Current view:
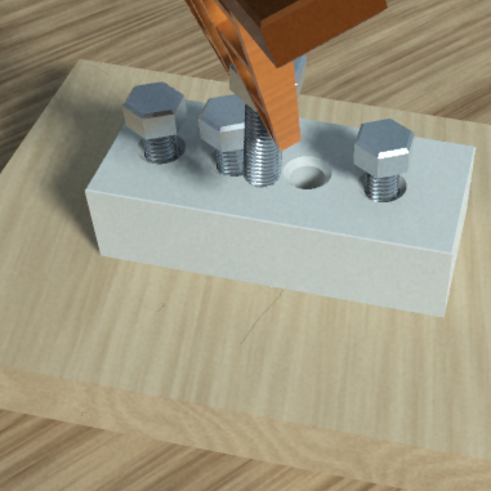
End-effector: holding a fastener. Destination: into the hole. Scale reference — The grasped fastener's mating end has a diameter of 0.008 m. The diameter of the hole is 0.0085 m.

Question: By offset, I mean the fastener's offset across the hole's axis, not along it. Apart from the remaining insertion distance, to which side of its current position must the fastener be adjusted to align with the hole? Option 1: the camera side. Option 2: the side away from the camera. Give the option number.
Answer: 2

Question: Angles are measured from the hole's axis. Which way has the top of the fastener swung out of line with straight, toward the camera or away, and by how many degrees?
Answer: Toward the camera, 11.8°

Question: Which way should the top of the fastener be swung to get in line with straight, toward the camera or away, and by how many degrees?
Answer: Away from the camera, 11.8°

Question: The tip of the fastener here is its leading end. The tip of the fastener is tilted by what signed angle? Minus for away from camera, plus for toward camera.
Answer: -11.8°

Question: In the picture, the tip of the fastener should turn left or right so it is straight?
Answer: right

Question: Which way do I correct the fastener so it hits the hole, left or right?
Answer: right

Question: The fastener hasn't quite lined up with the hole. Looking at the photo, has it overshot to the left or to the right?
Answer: It has overshot to the left.
